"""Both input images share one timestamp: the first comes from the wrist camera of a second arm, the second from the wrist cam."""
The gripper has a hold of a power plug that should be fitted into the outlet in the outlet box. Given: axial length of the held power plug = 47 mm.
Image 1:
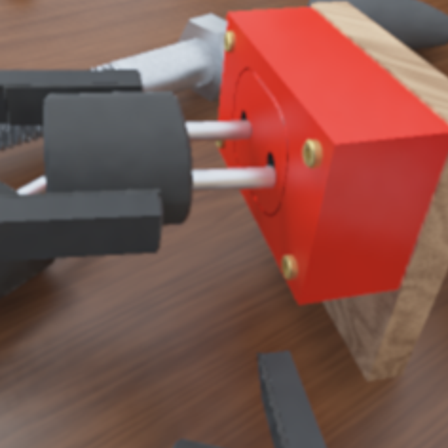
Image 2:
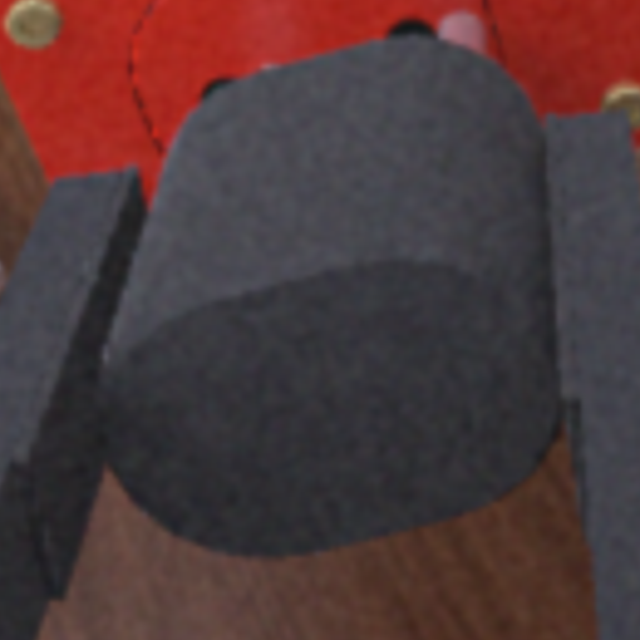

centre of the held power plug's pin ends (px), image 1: [261, 152]
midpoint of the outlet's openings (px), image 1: [256, 140]
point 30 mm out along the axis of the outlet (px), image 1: [128, 153]
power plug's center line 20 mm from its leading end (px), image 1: [173, 156]
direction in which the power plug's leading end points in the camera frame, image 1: [0.99, -0.05, 0.14]
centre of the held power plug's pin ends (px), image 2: [368, 55]
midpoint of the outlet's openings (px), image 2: [319, 70]
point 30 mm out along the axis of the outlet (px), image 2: [310, 271]
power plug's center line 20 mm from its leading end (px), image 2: [355, 176]
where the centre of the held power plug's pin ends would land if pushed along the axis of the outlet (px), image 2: [368, 52]
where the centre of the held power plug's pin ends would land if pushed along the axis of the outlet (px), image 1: [264, 151]
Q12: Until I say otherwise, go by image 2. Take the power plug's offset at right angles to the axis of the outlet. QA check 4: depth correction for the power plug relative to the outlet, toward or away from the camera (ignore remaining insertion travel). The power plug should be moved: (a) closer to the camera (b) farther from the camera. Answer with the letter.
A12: b
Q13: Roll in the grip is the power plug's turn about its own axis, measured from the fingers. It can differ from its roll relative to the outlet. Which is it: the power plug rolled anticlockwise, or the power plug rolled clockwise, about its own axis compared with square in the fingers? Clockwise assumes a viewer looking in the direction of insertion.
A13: anticlockwise
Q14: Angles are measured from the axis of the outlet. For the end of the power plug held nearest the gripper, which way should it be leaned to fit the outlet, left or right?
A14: right
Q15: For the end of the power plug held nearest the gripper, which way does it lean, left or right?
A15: left
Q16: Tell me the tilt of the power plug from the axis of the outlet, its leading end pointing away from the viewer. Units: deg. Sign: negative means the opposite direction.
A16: 0.6
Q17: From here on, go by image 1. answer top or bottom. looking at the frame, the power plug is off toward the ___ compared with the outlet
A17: bottom
